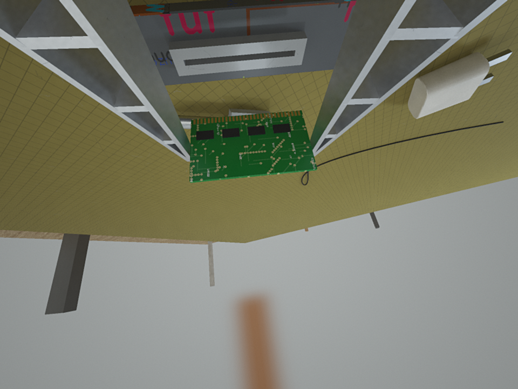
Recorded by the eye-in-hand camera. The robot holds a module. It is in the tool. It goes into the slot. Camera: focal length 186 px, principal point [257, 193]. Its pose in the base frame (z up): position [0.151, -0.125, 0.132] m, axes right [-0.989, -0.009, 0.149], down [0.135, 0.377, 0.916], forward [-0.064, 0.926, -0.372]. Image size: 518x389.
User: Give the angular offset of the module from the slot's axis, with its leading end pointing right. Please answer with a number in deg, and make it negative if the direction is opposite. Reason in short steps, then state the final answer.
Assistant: Leading end at [247, 115]
30 mm back along its center line: [252, 159]
If it were straight, that would be at [254, 159]
The difference has a component of 2.1 px left
At about 1.92 px/mm, that's 2.1 / 1.92 = 1.1 mm
Its back end leans asin(1.1 / 30) = 2° that way, so its leading end points right
Answer: 2

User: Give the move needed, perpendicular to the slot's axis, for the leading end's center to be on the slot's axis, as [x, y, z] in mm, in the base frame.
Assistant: [-1.0, -11.3, 0.0]

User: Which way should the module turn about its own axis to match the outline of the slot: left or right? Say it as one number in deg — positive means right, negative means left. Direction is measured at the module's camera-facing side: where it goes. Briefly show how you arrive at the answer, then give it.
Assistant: Across its leading end, its midline runs from [193, 120] to [299, 111]
Matched to the slot, that would run from [193, 119] to [299, 111]
So it's rolled about 0°
Answer: 0

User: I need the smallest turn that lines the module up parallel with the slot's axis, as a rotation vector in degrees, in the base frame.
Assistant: [0, -2, 0]

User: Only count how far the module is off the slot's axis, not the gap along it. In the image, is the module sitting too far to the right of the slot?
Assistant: No

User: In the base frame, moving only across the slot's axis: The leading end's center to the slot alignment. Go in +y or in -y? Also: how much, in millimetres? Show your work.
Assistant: Move right ≈ 2.1 mm, along [-1.00, -0.10, 0.00]
Move away from the camera ≈ -11.1 mm, along [-0.10, 1.00, 0.00]
y: 2.1 × -0.1 + -11.1 × 1.0 = -11.3 mm
Answer: 11.3 mm -y

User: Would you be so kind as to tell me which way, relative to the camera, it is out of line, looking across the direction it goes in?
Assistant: Away from the camera

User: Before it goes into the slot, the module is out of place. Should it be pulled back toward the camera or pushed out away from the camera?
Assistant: Pulled back

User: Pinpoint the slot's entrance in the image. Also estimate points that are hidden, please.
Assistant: [240, 58]

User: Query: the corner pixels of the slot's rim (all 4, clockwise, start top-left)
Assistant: [183, 60], [295, 50], [294, 56], [185, 65]

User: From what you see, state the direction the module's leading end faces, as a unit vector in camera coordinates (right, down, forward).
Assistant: [-0.11, -0.92, 0.37]

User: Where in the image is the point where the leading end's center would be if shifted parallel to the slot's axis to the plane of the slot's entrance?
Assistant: [240, 76]
